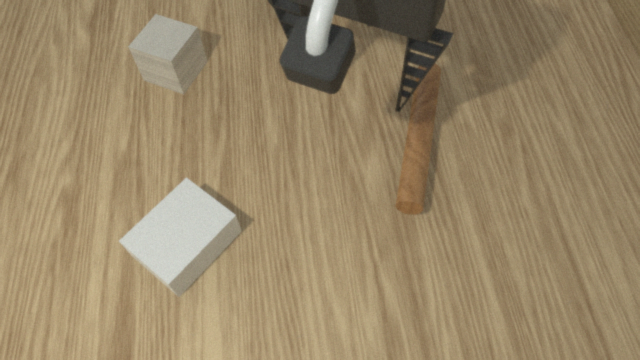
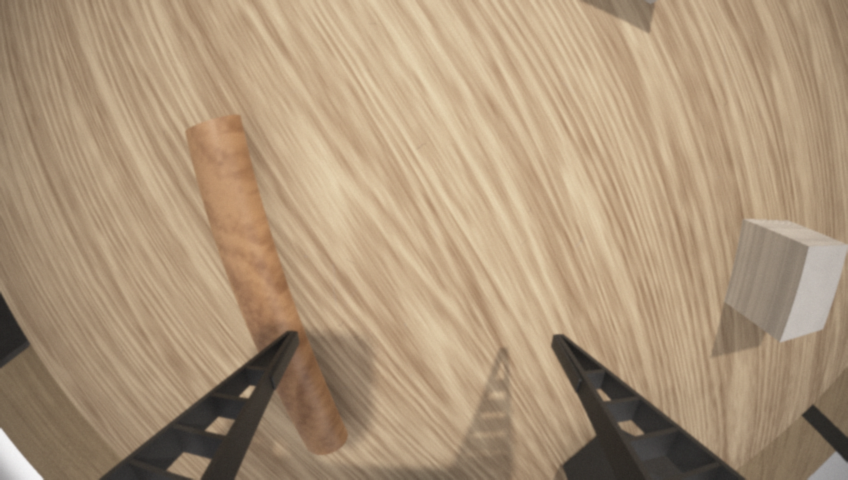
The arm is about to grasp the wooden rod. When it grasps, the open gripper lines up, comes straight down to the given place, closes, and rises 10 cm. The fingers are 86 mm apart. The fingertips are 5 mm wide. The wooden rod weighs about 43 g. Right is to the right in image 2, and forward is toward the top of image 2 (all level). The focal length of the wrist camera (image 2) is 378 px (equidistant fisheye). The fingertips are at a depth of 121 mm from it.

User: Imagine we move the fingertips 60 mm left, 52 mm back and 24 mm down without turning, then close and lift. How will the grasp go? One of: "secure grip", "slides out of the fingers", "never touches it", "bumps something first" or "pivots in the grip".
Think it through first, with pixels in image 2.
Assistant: Open fingertips: [218, 391] and [388, 409]
Their height above the table: 20 mm
Way in: clear.
The fingers overlap it by 4 mm from their tips.
They meet a corner or a slope.
That's too steep for friction to hold.
Answer: slides out of the fingers
